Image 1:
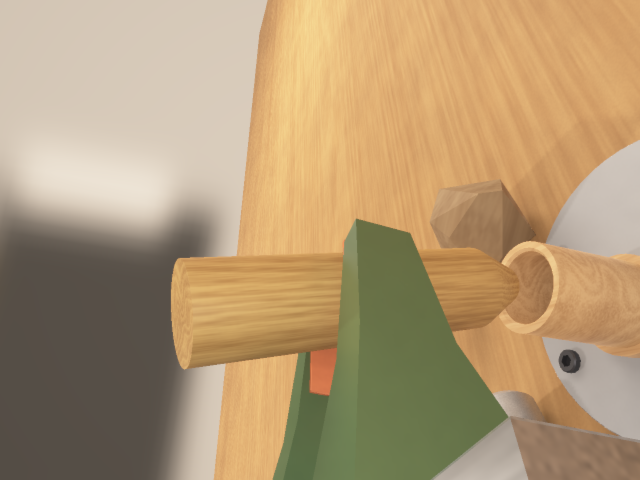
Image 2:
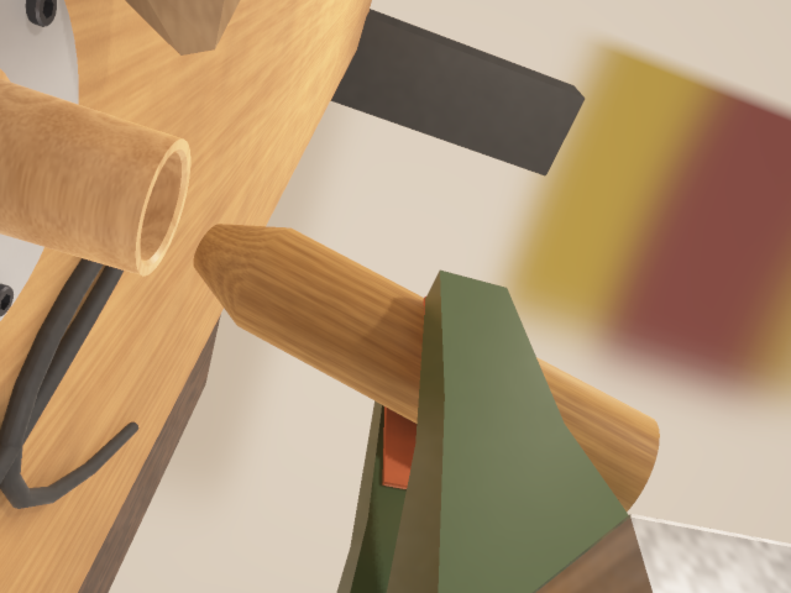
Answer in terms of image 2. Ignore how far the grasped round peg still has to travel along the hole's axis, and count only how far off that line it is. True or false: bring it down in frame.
False
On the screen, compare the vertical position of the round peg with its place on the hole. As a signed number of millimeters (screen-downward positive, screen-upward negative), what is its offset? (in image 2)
+4 mm
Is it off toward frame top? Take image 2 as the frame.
No
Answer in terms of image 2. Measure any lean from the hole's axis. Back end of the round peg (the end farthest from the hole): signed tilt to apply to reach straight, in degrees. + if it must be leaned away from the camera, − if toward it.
12°
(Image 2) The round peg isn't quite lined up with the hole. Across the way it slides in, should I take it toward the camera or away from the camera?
away
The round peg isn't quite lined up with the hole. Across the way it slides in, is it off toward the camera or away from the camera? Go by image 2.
toward
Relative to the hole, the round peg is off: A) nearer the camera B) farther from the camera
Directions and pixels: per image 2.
A
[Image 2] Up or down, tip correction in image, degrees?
Down 11°
